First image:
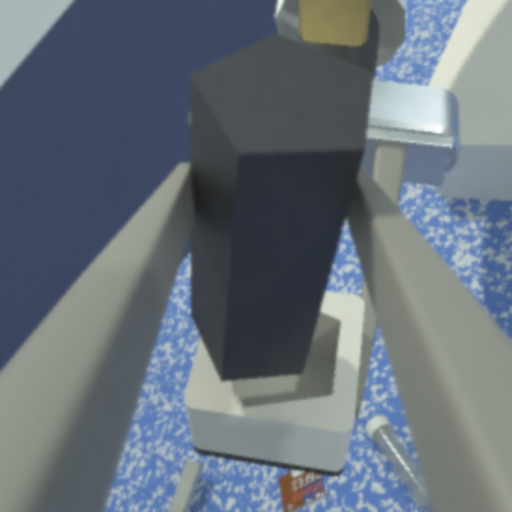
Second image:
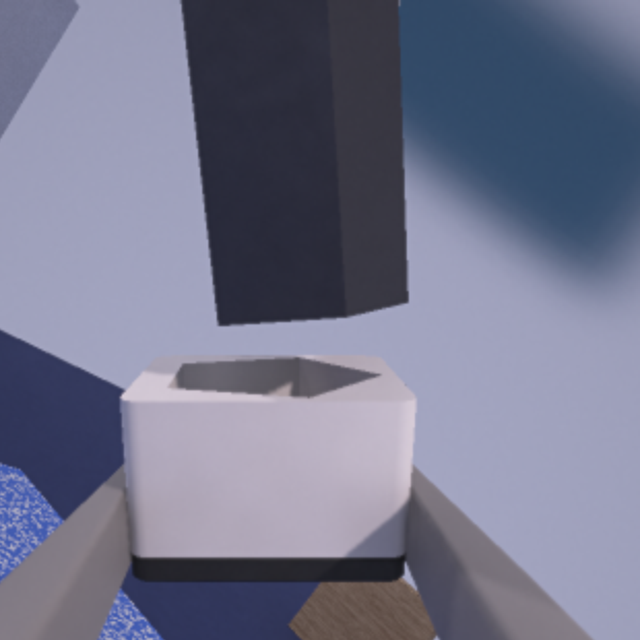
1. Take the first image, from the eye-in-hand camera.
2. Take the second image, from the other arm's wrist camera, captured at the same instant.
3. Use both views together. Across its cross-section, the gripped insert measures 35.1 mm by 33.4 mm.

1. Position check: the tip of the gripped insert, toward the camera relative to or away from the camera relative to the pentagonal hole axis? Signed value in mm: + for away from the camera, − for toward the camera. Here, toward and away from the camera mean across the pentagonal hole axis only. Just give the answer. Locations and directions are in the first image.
-0.4
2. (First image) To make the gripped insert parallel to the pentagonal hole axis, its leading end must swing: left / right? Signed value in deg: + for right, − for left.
5
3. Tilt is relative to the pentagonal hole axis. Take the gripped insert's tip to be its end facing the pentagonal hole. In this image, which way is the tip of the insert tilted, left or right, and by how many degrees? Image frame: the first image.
Left, 5 degrees
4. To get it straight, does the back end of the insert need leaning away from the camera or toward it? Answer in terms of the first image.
Away from the camera
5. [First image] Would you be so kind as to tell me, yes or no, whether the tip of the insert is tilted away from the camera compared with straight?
Yes
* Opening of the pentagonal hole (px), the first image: [279, 347]
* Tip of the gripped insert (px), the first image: [255, 328]
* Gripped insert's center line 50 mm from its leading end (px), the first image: [272, 210]
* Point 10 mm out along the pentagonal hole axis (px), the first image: [279, 328]
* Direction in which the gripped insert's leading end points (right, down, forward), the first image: [-0.10, 0.65, 0.76]
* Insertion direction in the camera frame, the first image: [-0.01, 0.68, 0.73]
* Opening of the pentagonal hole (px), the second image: [268, 374]
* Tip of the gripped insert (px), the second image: [305, 312]
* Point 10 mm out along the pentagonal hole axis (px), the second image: [268, 318]
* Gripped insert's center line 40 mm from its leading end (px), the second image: [285, 59]
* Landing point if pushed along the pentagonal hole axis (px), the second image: [304, 373]
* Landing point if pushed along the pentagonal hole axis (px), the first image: [255, 348]
